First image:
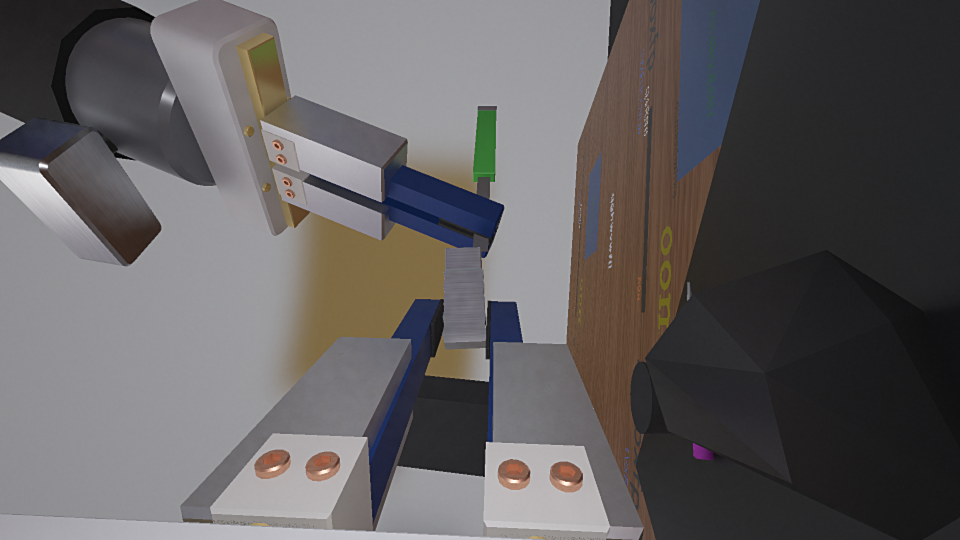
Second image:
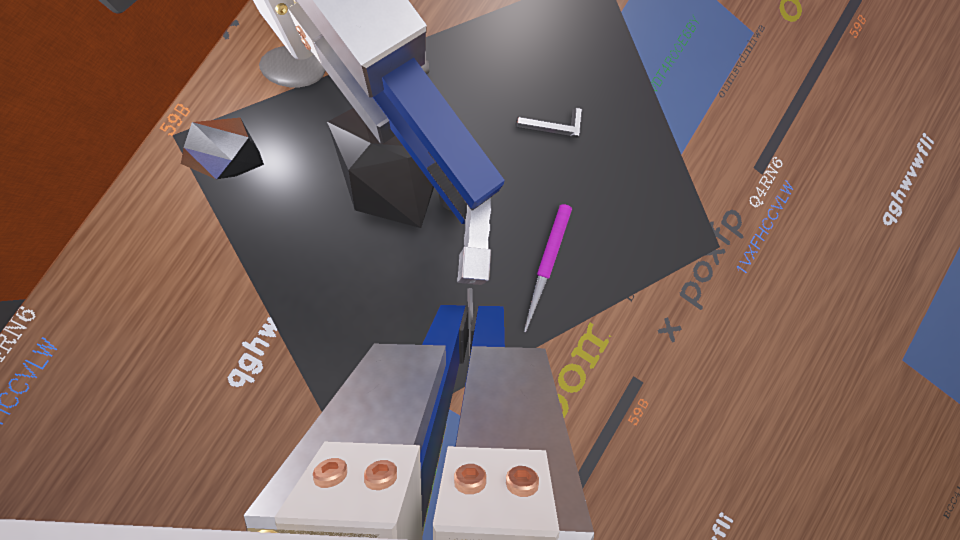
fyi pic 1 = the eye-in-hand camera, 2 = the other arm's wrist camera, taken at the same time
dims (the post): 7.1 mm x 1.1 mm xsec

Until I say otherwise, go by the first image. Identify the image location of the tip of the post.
(480, 250)
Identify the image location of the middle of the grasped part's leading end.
(463, 253)
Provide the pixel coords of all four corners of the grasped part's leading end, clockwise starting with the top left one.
(445, 247), (481, 246), (481, 259), (446, 261)
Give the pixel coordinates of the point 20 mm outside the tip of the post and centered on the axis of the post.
(478, 283)
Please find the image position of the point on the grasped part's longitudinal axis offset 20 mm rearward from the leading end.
(464, 290)
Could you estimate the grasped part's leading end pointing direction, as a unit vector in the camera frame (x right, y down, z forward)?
[-0.04, -0.83, 0.56]
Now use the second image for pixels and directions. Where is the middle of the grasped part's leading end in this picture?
(472, 281)
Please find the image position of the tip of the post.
(469, 288)
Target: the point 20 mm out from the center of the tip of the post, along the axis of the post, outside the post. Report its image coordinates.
(467, 239)
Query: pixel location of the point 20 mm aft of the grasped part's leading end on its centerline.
(476, 232)
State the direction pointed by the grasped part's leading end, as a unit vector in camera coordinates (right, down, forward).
[-0.07, 0.99, -0.16]
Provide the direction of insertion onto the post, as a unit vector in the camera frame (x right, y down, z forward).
[0.04, 1.00, -0.07]
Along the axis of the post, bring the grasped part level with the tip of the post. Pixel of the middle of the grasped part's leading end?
(472, 287)
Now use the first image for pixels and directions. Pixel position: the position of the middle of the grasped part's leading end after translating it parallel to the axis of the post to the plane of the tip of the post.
(463, 250)
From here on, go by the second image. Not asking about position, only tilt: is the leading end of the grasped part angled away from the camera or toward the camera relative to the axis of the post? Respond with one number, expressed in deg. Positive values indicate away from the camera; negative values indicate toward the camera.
-5.0
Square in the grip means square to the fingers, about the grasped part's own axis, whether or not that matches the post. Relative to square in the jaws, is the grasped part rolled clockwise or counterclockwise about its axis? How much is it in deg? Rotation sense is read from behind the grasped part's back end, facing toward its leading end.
0.0 degrees
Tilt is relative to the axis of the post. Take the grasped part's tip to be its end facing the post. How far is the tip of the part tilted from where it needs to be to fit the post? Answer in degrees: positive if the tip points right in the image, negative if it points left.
-6.4°
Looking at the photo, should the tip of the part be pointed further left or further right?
It should be pointed further right.
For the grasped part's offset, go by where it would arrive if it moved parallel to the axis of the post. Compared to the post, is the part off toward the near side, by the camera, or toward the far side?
Toward the near side, 7.7 mm.
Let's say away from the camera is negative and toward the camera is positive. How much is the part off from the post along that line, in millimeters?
+7.7 mm
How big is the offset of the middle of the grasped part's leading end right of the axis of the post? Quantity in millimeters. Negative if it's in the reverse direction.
1.2
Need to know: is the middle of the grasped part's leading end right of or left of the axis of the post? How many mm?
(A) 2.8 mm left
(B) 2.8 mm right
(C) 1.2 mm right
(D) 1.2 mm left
C
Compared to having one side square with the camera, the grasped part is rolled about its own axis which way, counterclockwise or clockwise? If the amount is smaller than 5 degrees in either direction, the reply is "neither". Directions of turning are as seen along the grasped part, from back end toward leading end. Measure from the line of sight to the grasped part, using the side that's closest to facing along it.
Counterclockwise
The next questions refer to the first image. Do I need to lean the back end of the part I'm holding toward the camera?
Yes.
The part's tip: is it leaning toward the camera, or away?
toward
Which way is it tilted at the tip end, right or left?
left
